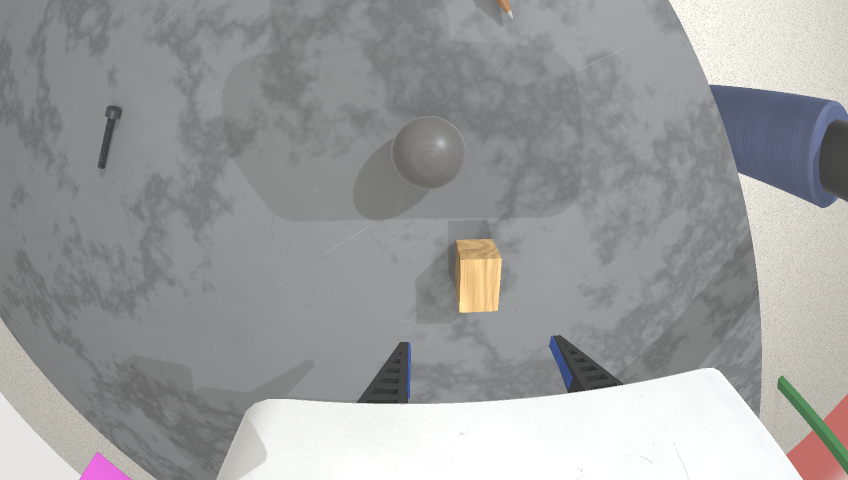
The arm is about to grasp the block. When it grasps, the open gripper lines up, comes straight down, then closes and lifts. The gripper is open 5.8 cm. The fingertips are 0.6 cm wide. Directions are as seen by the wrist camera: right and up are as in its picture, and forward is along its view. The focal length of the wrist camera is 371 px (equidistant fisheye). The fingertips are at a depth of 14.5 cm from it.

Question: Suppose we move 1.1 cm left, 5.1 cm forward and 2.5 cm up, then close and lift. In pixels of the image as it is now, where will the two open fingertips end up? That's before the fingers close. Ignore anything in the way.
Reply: (393, 274) and (501, 271)

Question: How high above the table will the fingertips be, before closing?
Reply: 1.4 cm

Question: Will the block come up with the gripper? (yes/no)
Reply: yes
